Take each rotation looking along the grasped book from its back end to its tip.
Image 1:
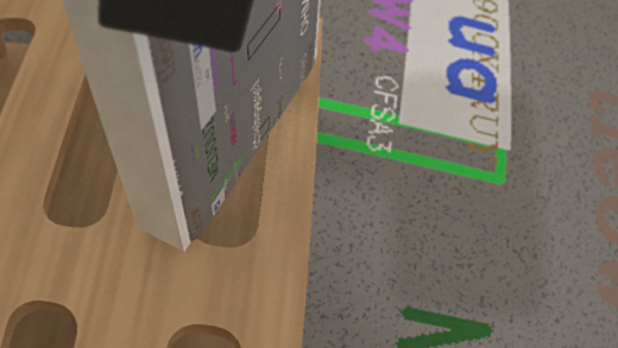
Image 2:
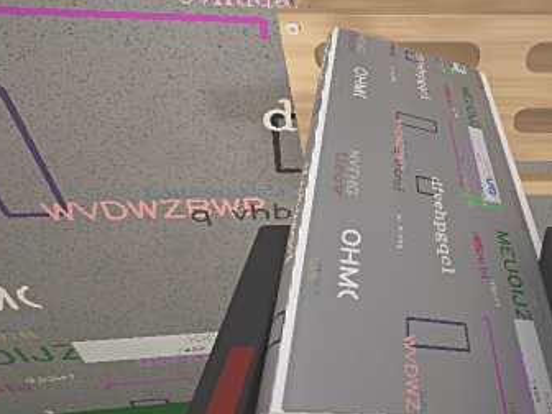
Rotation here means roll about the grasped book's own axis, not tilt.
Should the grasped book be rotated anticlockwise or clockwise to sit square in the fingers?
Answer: anticlockwise
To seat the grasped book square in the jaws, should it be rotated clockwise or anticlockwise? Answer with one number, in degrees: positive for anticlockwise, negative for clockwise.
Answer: 23
